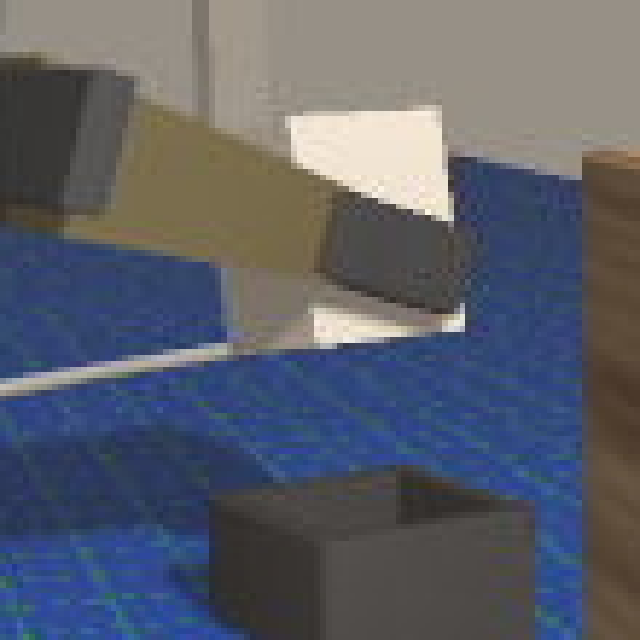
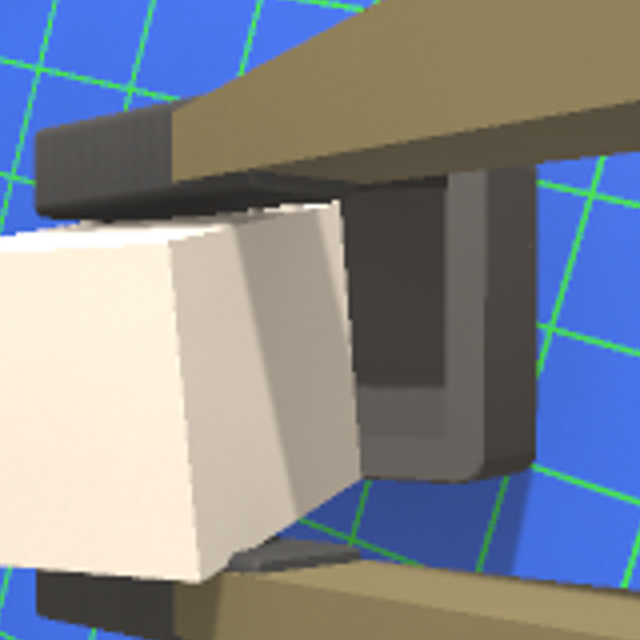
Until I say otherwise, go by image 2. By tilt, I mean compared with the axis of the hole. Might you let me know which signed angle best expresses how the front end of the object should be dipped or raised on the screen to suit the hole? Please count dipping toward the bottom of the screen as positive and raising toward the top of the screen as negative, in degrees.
+10°
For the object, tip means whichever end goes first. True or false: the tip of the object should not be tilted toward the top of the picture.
True
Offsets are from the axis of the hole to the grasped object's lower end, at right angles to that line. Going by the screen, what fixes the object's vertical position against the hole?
Bring it higher
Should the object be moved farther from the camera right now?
Yes
